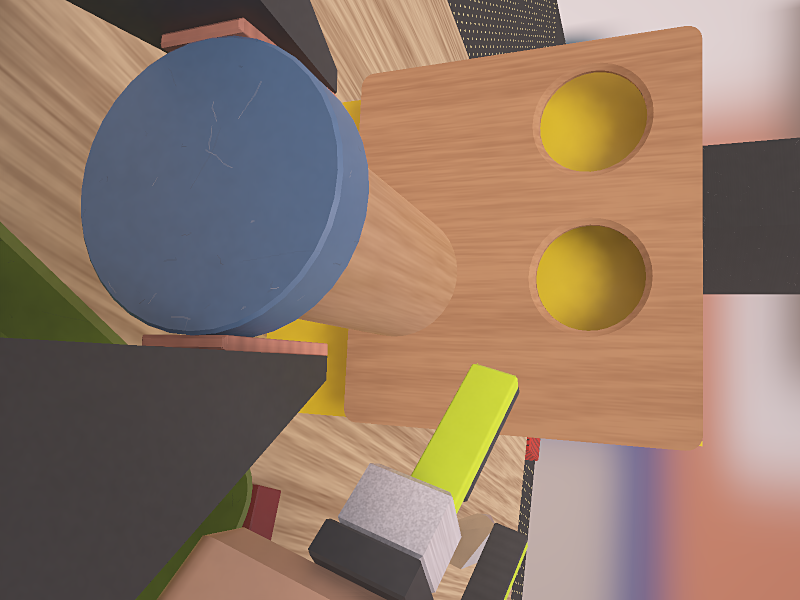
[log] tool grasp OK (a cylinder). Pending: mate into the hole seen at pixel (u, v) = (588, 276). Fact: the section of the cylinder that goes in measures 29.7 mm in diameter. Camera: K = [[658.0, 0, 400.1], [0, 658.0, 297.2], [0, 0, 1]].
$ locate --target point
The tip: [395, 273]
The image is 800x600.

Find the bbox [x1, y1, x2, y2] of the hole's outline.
[534, 224, 645, 330]
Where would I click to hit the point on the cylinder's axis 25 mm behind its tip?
[354, 254]
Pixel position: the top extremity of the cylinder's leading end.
[395, 212]
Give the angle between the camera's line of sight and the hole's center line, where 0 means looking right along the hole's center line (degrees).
12°
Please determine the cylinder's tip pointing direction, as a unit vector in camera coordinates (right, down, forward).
[0.32, 0.12, 0.94]
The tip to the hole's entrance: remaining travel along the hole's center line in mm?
Can't tell exactly from nearly end-on: about 70 to 93 mm. A side view would settle it.
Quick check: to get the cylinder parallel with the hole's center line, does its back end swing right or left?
Left
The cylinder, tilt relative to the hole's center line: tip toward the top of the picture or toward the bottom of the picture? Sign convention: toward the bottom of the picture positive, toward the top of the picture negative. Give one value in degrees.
0
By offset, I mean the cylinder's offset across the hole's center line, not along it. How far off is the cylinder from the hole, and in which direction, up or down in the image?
8.1 mm down
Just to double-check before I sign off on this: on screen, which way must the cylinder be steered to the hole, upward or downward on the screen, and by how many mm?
Upward, 8.1 mm
